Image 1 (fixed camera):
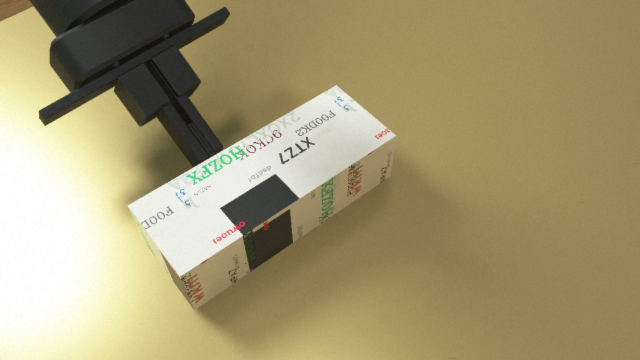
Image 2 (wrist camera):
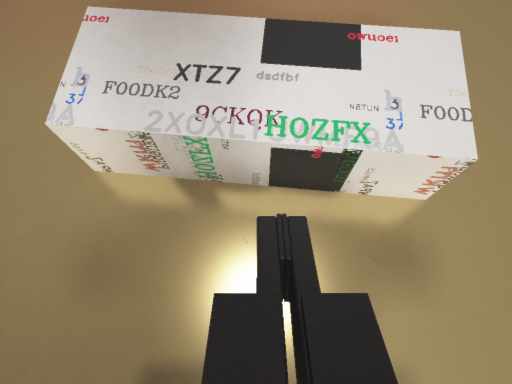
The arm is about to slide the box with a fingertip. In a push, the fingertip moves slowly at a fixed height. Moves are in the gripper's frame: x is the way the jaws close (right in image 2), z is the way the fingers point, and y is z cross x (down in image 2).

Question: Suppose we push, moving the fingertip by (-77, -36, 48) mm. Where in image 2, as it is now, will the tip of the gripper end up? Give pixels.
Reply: (103, 104)

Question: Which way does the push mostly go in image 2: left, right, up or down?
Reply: left

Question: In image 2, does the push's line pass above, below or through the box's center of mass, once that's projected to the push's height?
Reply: Below it

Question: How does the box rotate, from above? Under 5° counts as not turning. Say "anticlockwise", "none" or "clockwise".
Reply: clockwise
